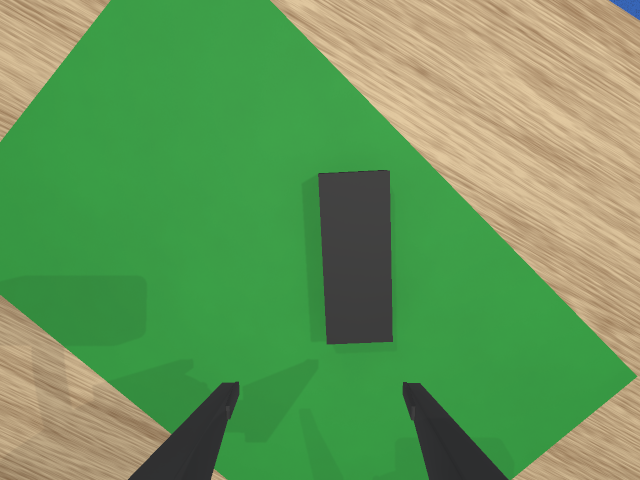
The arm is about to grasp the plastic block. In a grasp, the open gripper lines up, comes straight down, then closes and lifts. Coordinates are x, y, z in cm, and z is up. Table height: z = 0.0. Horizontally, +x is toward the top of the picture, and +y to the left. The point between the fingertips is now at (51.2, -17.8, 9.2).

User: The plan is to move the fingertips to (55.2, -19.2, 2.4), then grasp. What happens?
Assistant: The fingers miss it, and close on air.

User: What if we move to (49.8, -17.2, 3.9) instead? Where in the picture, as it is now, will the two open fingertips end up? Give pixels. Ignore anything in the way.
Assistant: (249, 359) and (372, 360)

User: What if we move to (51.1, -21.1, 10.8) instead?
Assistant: (315, 412) and (495, 412)

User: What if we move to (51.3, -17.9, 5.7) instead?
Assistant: (256, 349) and (393, 349)

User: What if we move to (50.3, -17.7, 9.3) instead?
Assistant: (237, 407) and (400, 408)

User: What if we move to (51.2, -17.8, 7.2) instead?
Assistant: (248, 364) and (394, 364)

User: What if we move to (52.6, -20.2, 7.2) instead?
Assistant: (297, 339) and (447, 339)

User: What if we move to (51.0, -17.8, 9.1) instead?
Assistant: (240, 391) and (401, 391)
